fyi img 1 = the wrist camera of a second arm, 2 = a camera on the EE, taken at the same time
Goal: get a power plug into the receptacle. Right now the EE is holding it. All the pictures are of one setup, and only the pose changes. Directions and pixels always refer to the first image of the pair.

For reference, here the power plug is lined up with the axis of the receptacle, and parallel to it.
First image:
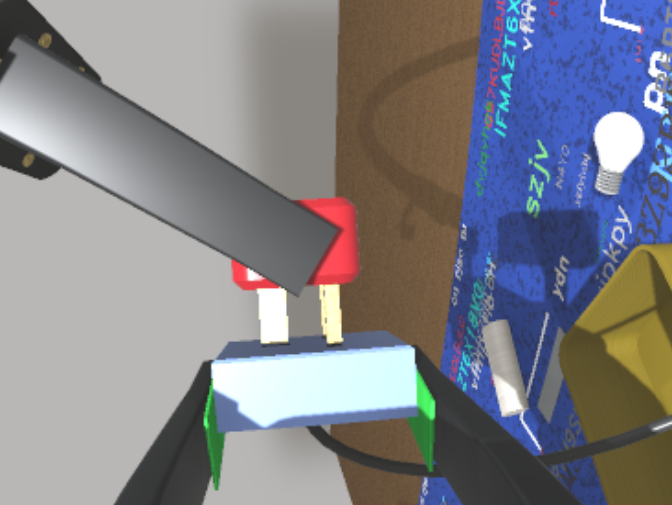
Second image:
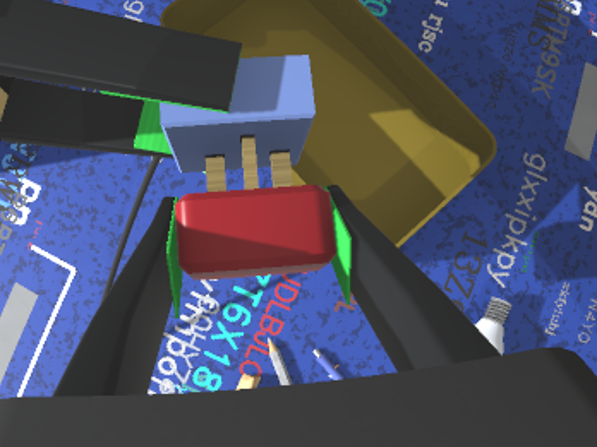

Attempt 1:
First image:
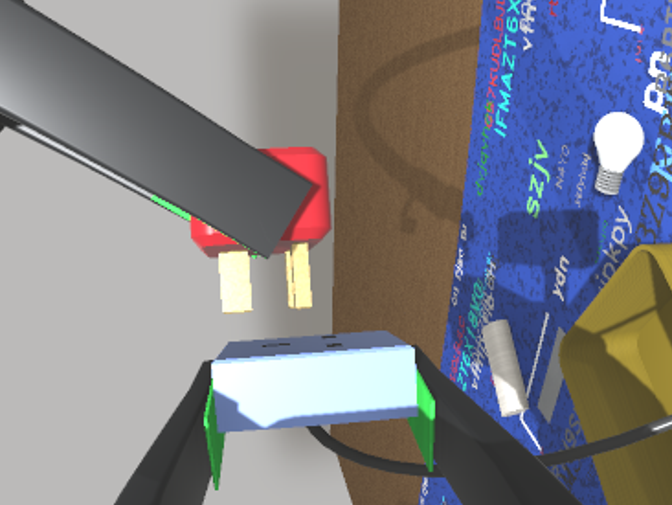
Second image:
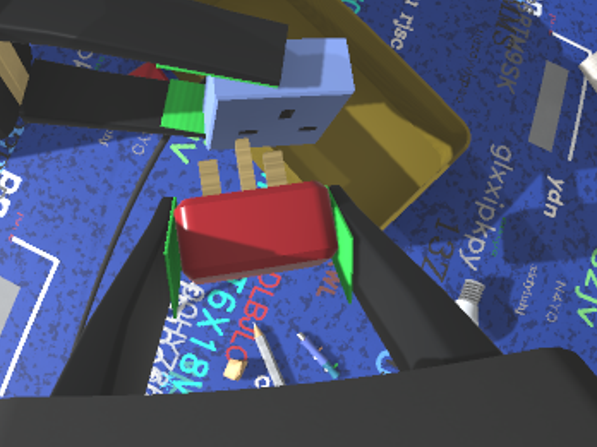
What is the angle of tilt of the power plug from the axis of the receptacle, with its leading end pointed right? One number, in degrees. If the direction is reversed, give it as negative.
0.0
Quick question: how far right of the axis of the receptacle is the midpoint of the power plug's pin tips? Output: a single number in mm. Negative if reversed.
-10
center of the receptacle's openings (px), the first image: (300, 343)

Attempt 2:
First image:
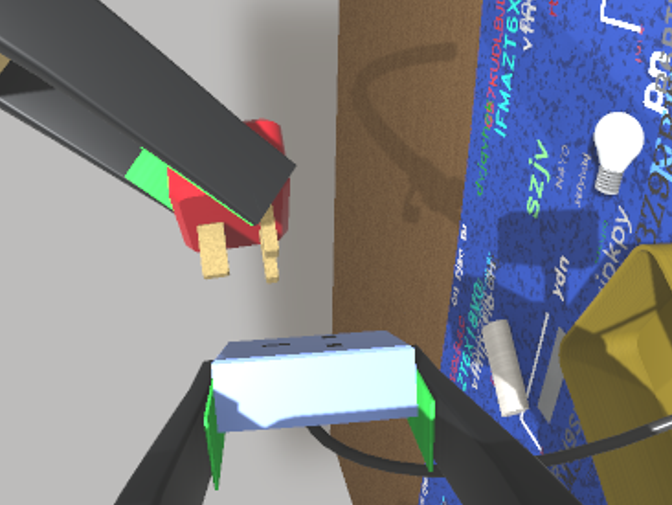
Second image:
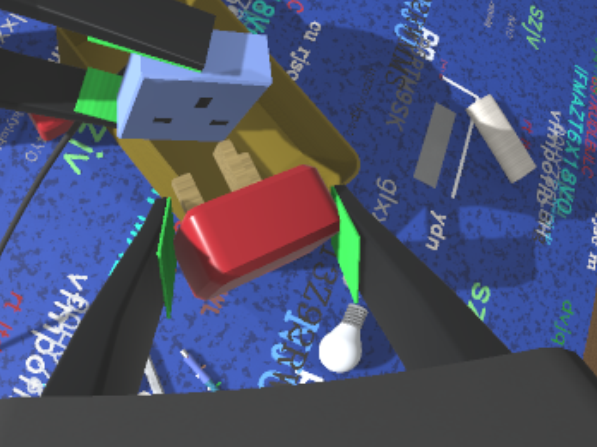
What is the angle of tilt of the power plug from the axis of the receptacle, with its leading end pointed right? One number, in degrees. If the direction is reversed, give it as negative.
4.5
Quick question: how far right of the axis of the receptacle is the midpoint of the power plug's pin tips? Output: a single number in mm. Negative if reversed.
-16
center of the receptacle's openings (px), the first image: (300, 343)

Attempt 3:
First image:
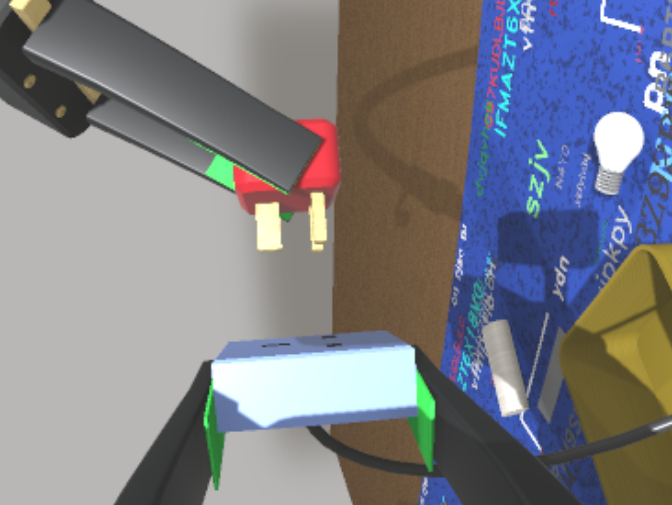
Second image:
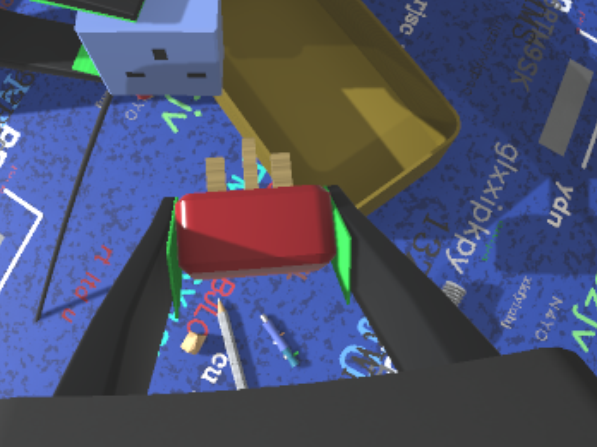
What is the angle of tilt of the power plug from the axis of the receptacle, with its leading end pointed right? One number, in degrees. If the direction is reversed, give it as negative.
0.3
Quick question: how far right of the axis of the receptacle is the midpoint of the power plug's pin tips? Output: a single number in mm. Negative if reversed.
-1
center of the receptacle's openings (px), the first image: (300, 343)

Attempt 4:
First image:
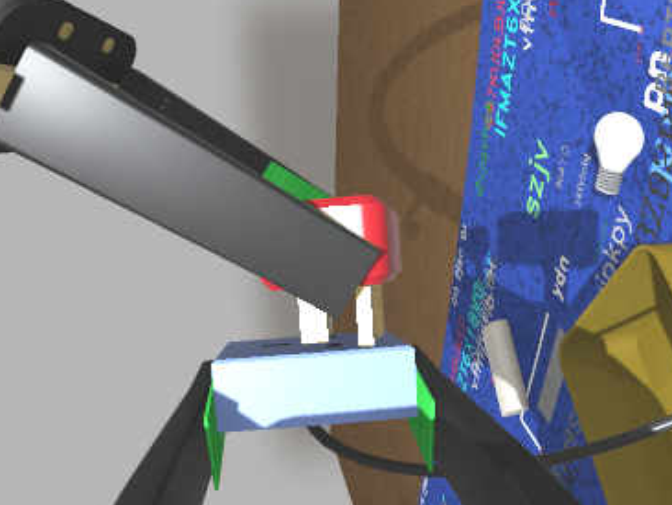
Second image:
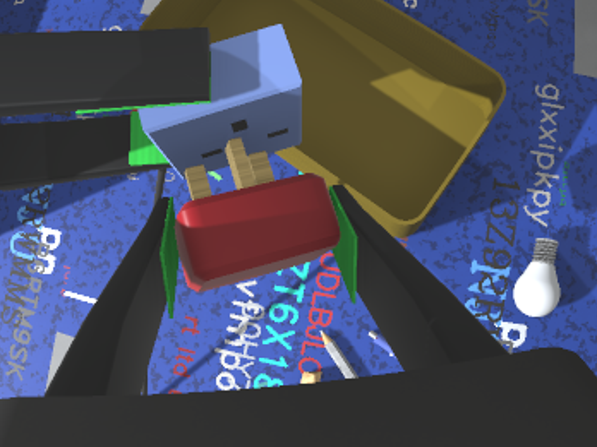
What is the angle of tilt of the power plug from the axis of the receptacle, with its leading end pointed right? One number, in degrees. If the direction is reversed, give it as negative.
0.0
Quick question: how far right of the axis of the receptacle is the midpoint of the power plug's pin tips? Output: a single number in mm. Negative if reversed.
12
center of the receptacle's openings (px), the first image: (300, 343)
